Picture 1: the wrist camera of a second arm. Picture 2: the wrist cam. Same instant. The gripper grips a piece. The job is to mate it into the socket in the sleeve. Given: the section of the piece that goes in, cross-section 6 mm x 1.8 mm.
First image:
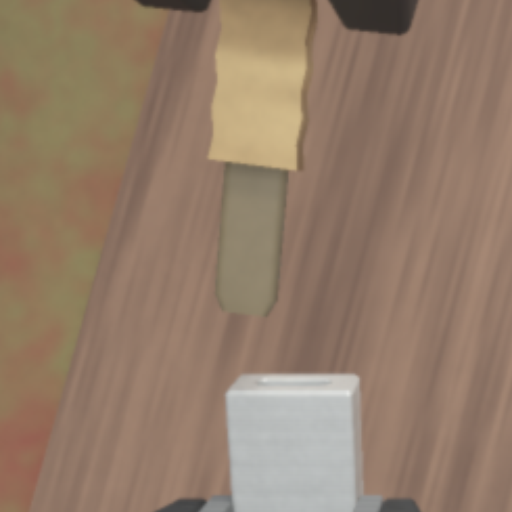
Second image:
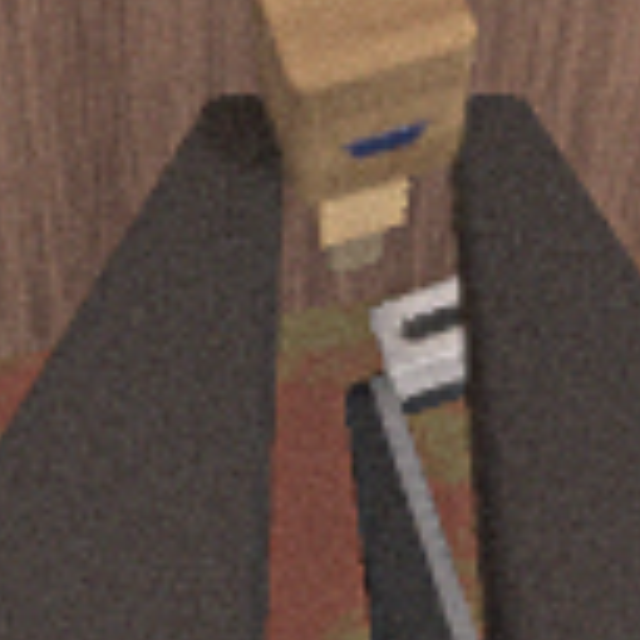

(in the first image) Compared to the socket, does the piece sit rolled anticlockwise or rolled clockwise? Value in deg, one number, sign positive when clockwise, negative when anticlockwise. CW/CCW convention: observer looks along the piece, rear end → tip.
-0.4
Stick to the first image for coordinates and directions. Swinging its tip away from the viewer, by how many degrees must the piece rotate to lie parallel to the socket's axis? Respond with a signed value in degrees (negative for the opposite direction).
+3.6
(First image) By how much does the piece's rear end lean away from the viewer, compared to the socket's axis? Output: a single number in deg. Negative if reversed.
+3.6
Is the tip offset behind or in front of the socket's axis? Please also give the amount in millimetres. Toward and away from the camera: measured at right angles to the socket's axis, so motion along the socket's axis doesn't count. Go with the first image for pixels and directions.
8.1 mm behind
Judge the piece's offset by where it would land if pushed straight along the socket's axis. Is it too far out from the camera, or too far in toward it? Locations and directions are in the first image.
Too far out from the camera, 8.1 mm.
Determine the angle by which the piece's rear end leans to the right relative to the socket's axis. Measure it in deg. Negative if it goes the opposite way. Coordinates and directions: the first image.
+8.1
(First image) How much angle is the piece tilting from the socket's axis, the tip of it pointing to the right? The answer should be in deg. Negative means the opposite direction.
-8.1
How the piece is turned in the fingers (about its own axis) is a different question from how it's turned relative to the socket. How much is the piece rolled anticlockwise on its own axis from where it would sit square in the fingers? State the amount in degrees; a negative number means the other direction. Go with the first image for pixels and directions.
+17.9
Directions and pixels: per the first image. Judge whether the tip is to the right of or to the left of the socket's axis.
left
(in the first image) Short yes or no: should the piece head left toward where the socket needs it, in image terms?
No
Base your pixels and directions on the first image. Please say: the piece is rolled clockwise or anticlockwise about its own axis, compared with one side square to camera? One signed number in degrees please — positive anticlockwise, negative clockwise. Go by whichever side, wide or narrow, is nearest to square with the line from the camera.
-8.8
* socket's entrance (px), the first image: (293, 382)
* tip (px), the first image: (244, 313)
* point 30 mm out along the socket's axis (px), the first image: (276, 37)
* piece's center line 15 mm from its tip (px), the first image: (258, 152)
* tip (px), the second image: (353, 261)
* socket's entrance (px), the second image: (431, 322)
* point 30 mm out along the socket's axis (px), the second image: (414, 250)
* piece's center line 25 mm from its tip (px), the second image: (356, 160)
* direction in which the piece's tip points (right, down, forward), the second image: [0.00, 0.46, 0.89]
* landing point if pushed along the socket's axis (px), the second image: (358, 273)
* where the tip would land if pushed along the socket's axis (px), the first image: (247, 365)
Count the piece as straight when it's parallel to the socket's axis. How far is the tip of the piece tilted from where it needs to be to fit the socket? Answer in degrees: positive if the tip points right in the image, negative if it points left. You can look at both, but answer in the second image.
-5.5°
